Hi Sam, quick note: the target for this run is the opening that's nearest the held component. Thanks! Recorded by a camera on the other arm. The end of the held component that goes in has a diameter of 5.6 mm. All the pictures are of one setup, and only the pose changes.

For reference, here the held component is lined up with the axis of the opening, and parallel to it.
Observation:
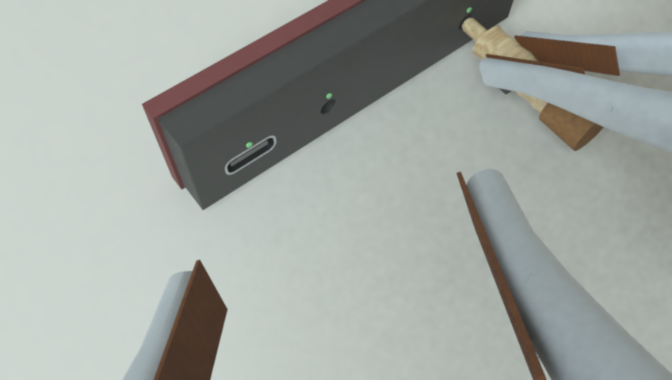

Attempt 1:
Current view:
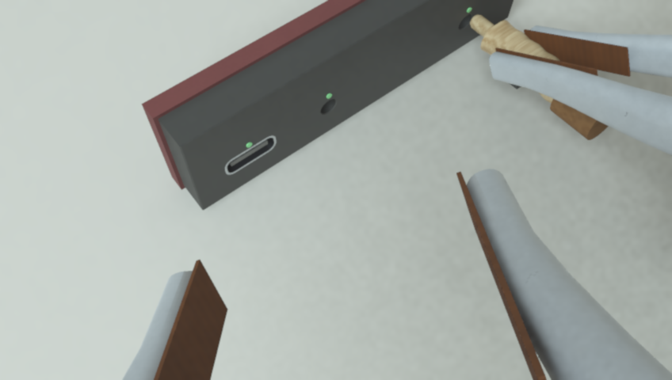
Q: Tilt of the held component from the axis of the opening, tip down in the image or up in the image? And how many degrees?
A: Down, 3°
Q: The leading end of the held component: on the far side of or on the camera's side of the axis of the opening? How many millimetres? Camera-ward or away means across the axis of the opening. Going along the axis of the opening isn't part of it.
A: Far side, 2.3 mm
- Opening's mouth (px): x=465, y=22

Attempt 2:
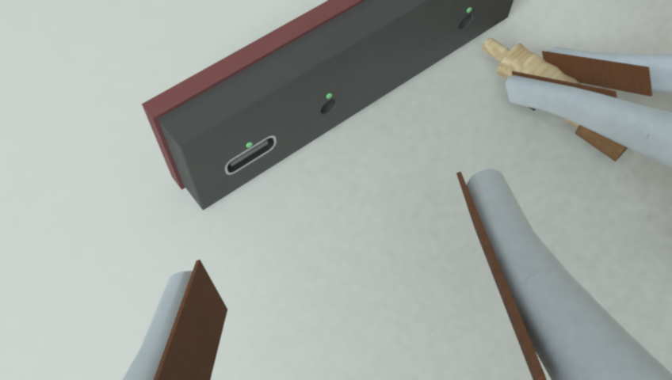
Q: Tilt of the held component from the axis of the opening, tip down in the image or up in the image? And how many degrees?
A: Down, 7°
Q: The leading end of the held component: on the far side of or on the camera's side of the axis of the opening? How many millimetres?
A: Far side, 0.8 mm
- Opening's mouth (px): x=465, y=22

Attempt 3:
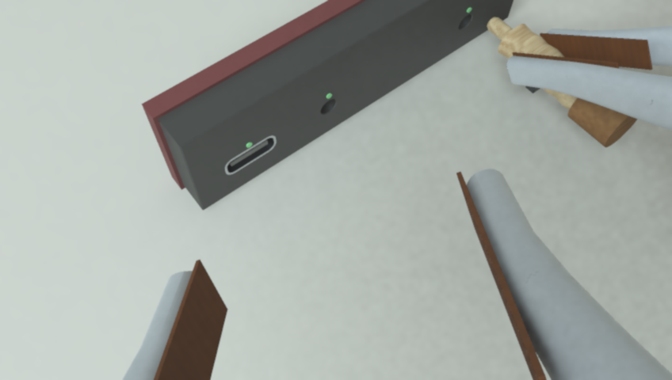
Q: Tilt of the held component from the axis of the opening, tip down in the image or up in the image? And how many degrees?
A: Down, 1°
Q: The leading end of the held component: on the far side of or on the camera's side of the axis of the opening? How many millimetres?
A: Far side, 3.5 mm
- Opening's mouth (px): x=465, y=22

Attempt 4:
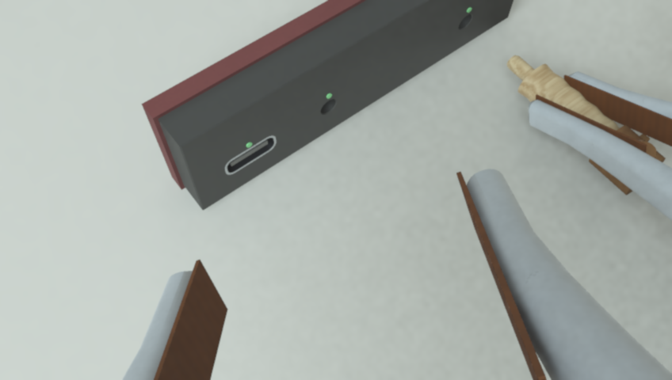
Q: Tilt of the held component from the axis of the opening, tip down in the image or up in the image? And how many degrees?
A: 0°
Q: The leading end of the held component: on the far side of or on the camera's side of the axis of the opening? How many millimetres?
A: Far side, 3.0 mm
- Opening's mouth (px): x=465, y=22

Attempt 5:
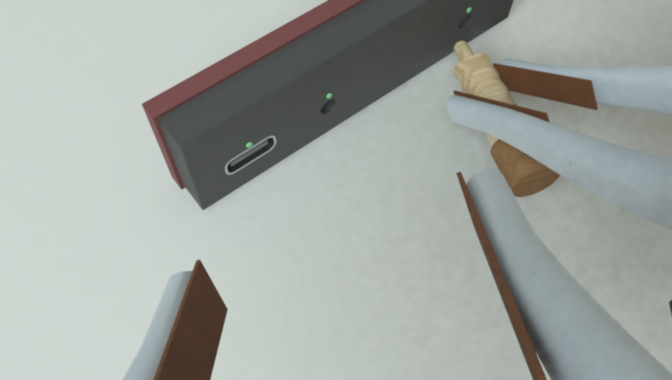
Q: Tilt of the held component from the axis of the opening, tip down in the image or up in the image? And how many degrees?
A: Up, 14°
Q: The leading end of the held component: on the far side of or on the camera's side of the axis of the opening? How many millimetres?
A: Camera's side, 5.2 mm
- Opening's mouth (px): x=465, y=22

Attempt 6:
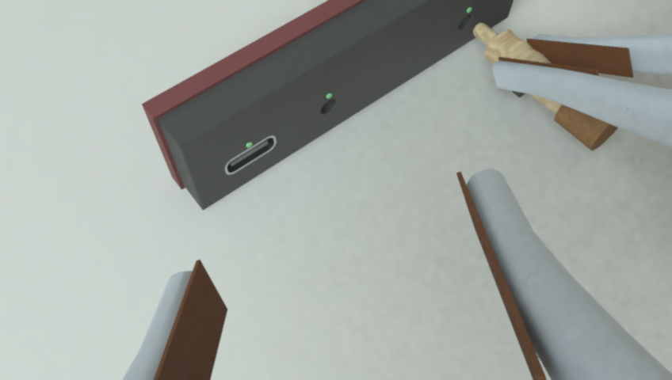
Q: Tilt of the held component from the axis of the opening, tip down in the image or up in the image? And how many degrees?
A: Down, 2°
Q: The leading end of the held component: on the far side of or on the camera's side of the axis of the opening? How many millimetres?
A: Far side, 3.4 mm
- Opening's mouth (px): x=465, y=22

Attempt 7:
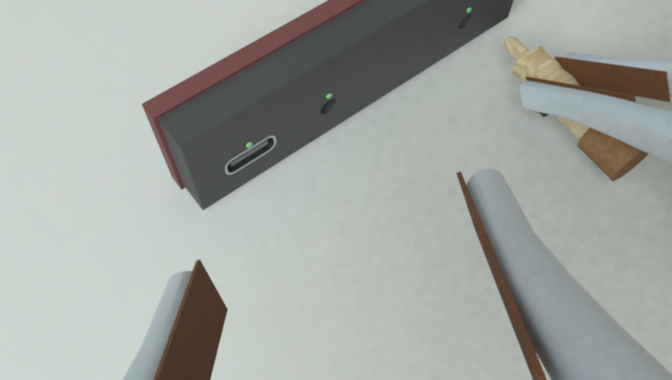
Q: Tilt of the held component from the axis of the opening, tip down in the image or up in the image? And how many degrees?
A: Up, 3°
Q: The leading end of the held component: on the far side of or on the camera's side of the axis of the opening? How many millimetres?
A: Far side, 1.0 mm
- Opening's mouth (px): x=465, y=22
